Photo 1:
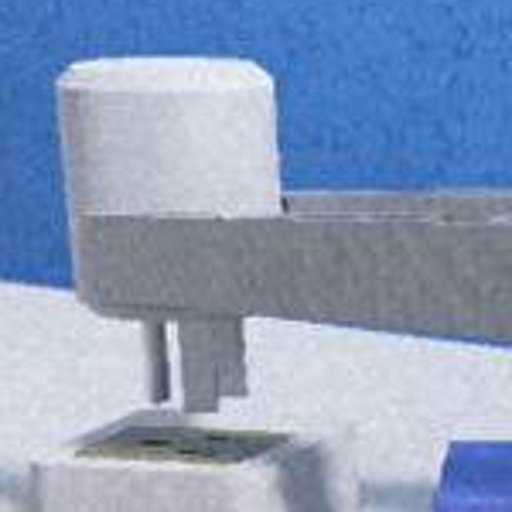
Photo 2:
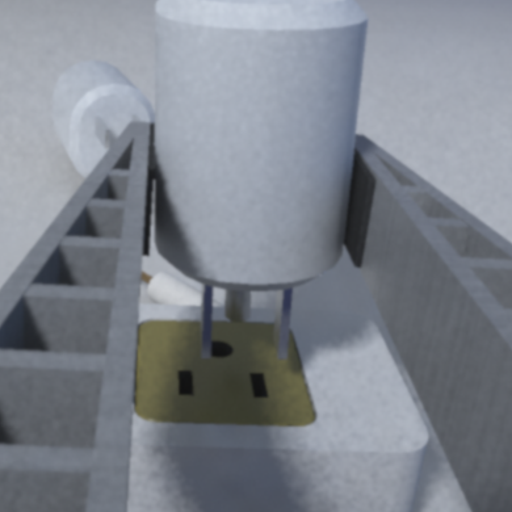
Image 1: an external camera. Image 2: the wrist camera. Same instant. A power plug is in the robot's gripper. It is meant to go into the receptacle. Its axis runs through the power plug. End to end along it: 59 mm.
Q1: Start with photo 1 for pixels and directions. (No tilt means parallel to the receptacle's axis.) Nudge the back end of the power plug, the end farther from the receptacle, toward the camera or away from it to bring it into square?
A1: Away from it

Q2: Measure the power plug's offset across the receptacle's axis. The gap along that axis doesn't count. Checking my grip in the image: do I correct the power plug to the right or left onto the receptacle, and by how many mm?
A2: Left, 1.3 mm

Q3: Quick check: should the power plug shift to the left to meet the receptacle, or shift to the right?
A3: It should shift to the left.

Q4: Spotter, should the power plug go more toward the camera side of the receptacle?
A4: Yes
